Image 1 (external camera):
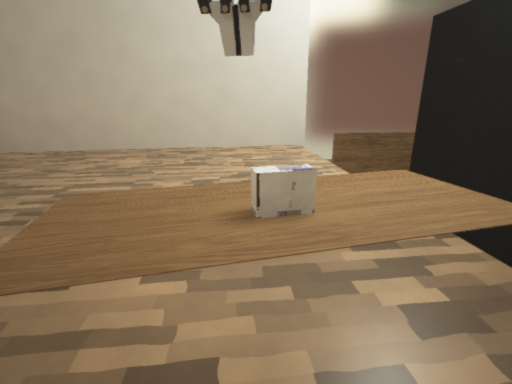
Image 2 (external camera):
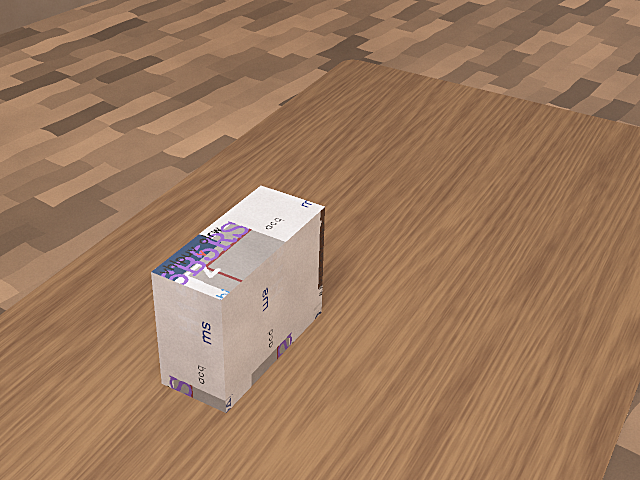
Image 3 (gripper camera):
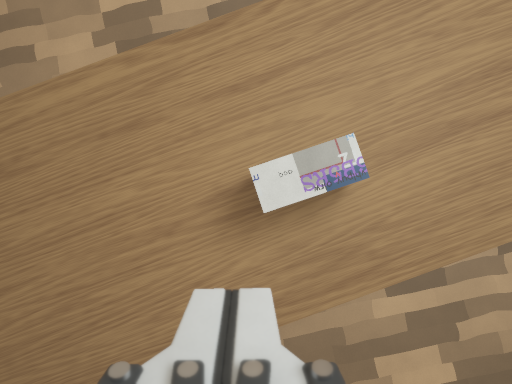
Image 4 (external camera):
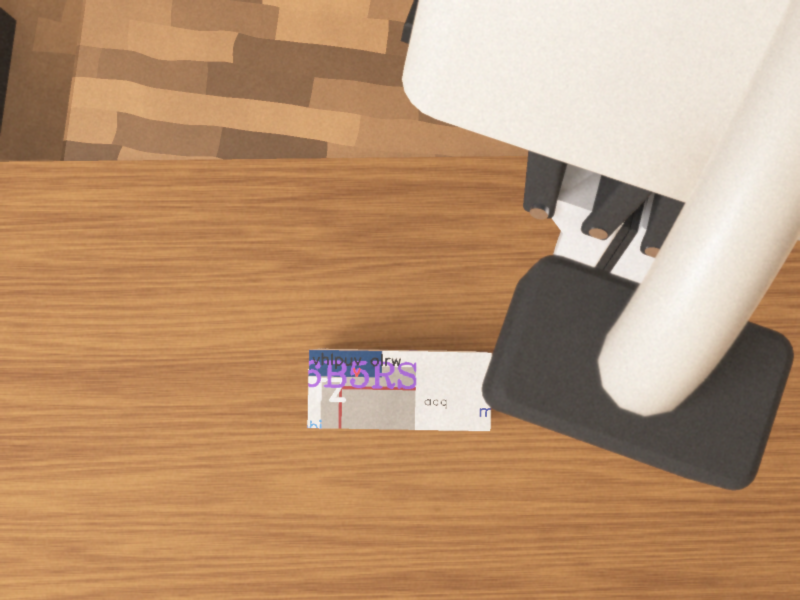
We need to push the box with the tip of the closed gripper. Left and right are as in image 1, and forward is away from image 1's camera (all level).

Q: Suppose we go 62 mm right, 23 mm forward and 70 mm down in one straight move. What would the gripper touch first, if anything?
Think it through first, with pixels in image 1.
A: Path of the gripper's tip: (239, 53) to (306, 135)
Height above the table: 159 mm to 89 mm
Nothing is in the way.
Answer: Nothing
